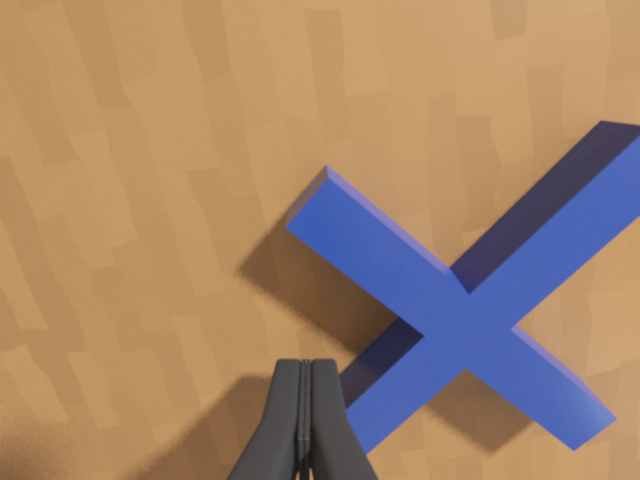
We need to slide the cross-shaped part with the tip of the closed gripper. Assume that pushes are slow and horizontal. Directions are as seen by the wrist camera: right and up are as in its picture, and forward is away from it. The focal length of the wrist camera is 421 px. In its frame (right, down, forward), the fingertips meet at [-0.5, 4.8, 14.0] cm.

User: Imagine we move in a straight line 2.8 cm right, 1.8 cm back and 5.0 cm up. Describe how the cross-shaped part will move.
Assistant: It slides, and turns clockwise by about 25° (seen from above).

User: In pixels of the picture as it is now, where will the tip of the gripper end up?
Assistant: [400, 233]

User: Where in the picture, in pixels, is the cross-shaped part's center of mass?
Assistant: [457, 316]
